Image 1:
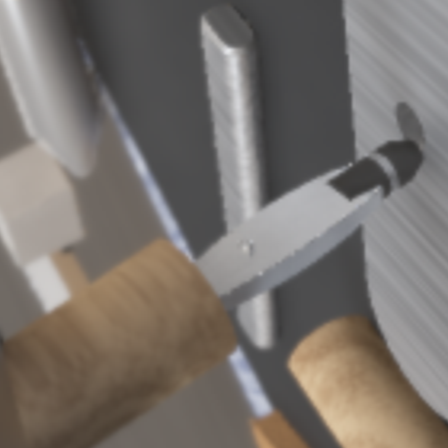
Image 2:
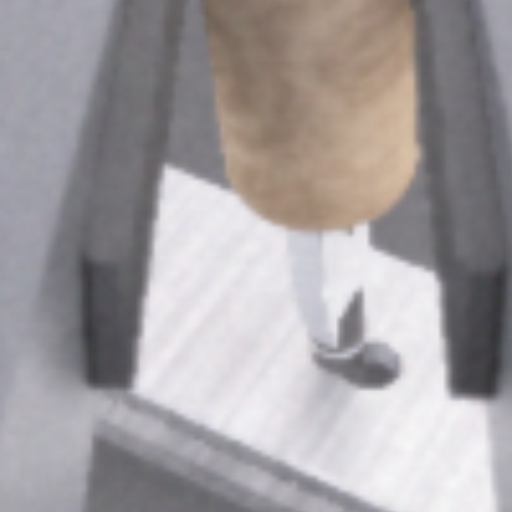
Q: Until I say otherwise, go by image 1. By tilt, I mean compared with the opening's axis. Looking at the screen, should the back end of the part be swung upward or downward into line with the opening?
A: upward

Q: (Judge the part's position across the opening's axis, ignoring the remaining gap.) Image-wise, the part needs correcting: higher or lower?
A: Higher

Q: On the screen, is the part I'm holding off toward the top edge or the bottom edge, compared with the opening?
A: bottom

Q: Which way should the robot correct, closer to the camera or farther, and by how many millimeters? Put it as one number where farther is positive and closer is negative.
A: -1 mm

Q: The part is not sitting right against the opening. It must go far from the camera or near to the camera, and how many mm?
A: Near to the camera, by 1 mm.

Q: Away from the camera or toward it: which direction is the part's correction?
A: Toward the camera.

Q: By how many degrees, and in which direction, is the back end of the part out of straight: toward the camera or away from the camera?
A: 6°, toward the camera

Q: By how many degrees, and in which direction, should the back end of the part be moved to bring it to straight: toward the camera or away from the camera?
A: 6°, away from the camera

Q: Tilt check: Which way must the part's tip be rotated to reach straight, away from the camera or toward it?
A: The tip must be rotated 6° toward the camera.
